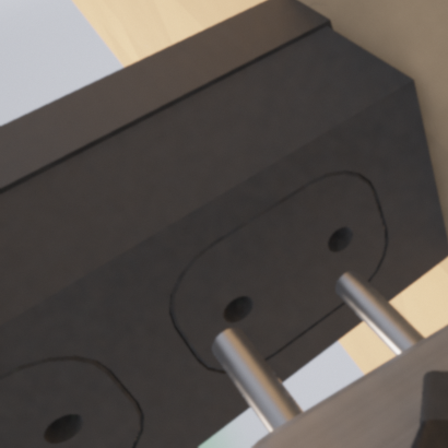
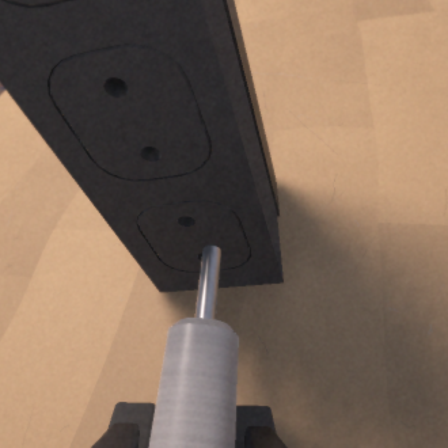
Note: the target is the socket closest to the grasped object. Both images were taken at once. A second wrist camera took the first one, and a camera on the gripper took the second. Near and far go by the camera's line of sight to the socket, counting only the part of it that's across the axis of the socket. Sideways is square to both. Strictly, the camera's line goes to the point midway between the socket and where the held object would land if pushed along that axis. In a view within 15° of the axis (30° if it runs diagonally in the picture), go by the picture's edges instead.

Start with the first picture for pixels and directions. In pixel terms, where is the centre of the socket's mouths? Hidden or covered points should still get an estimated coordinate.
x=291, y=273
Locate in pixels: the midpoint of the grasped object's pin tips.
x=289, y=307
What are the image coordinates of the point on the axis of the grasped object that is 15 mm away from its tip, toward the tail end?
x=351, y=380
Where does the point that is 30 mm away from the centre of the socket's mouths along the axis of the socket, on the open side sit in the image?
x=403, y=403
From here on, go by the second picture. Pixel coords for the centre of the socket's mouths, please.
x=196, y=240
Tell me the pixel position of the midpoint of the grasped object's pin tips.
x=210, y=266
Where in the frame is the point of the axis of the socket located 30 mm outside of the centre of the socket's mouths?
x=184, y=357
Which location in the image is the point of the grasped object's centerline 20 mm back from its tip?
x=201, y=355
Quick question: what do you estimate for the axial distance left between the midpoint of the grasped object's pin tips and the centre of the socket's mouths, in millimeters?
11
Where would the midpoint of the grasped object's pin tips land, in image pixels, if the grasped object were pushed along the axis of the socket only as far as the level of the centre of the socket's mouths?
x=212, y=229
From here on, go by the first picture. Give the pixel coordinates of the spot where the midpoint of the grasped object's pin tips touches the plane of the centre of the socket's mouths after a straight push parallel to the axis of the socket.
x=254, y=264
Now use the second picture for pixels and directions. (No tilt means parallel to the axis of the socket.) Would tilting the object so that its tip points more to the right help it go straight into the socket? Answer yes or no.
no
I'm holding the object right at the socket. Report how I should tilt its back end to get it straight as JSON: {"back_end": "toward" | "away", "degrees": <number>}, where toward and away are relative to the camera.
{"back_end": "toward", "degrees": 3}
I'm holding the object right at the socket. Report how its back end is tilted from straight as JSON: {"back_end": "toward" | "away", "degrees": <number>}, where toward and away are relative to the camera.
{"back_end": "away", "degrees": 3}
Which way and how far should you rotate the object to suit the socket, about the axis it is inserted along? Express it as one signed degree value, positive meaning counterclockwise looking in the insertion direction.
+17°
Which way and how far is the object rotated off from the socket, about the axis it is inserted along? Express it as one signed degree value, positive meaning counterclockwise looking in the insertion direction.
-17°
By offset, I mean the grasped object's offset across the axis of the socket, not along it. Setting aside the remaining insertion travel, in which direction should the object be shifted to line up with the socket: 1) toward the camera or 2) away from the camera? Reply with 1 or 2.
2
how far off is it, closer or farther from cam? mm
closer, 6 mm
